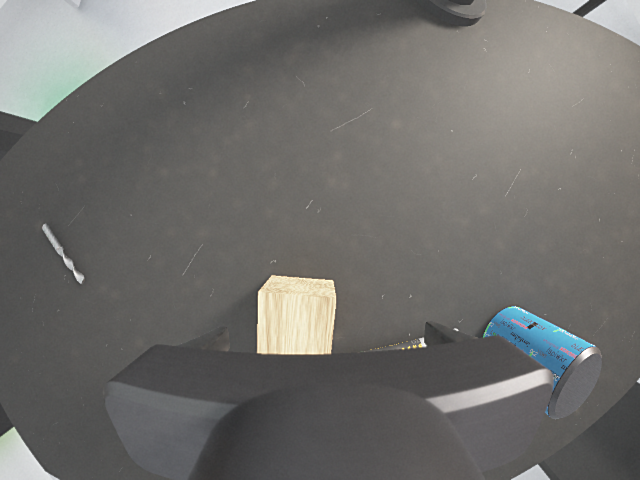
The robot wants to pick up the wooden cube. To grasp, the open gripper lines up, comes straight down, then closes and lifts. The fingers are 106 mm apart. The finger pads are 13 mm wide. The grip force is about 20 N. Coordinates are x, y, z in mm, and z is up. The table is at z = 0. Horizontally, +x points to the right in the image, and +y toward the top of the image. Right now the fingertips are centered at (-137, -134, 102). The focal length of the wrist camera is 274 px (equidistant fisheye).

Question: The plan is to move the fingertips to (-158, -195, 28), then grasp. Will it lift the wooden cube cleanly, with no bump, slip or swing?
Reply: No.
